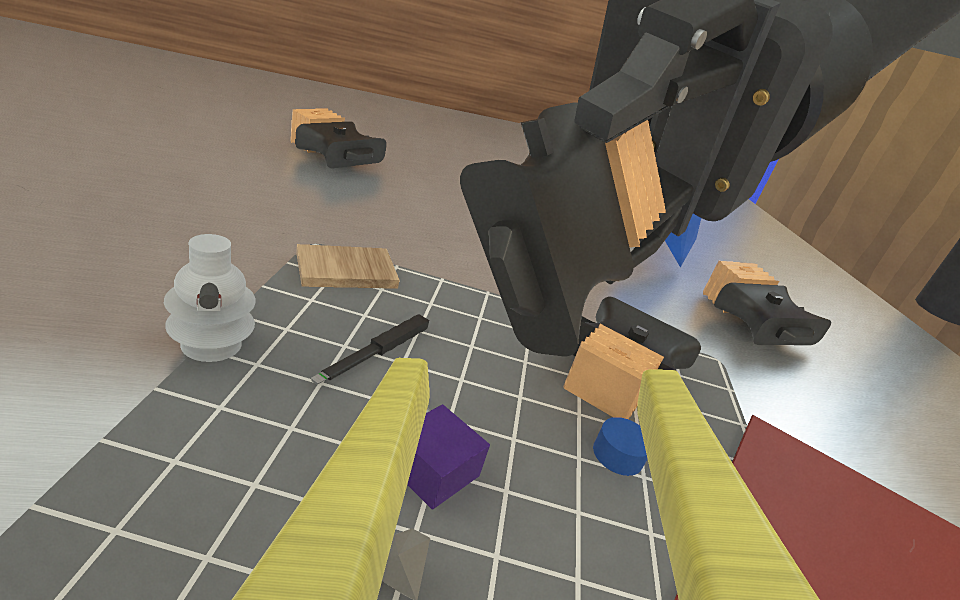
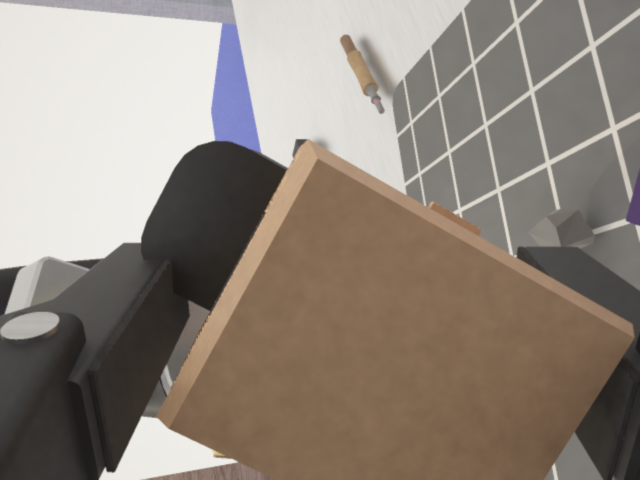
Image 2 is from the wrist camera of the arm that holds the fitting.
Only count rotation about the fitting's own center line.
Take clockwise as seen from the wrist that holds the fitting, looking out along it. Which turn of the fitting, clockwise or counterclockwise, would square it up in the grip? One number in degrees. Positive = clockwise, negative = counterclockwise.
-29
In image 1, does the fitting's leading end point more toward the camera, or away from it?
Toward
